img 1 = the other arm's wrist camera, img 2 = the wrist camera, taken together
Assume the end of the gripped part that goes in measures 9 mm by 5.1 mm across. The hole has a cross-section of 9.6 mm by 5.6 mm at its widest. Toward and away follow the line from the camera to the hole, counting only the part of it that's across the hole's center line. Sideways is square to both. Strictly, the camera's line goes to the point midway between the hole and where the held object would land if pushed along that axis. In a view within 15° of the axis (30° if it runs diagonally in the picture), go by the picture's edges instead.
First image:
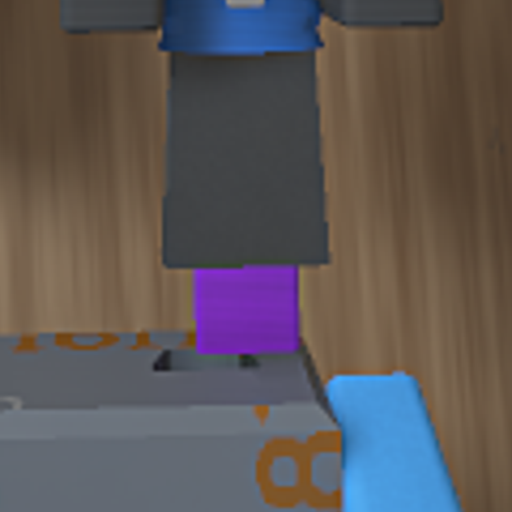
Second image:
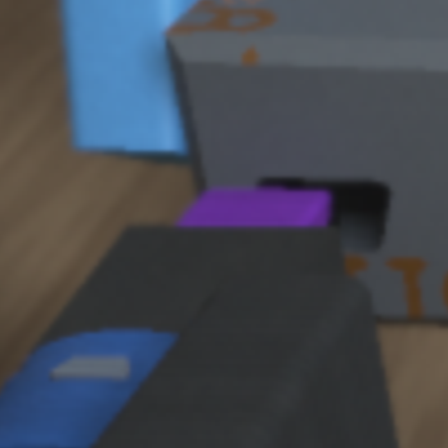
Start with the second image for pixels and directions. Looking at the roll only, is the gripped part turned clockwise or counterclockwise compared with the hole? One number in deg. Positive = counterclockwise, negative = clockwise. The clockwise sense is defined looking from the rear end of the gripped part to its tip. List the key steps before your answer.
Across its tip, its midline runs from (211, 220) to (336, 221)
Matched to the hole, that would run from (211, 218) to (336, 222)
So it's rolled about 2° counterclockwise
Answer: +2
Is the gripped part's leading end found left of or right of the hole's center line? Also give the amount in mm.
left, 2.7 mm
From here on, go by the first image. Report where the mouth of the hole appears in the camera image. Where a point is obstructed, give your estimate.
(205, 359)
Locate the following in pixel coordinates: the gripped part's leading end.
(245, 344)
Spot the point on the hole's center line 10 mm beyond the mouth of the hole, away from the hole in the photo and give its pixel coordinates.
(203, 239)
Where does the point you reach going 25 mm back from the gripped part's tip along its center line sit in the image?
(241, 50)
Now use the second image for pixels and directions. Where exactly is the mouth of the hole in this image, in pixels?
(327, 215)
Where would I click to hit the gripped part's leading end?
(273, 220)
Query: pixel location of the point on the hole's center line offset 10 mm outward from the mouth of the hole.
(284, 274)
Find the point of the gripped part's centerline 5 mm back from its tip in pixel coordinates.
(250, 249)
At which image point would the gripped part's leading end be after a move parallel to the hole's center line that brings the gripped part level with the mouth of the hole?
(278, 214)
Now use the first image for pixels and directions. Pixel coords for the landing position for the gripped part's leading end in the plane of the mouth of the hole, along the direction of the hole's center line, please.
(245, 358)
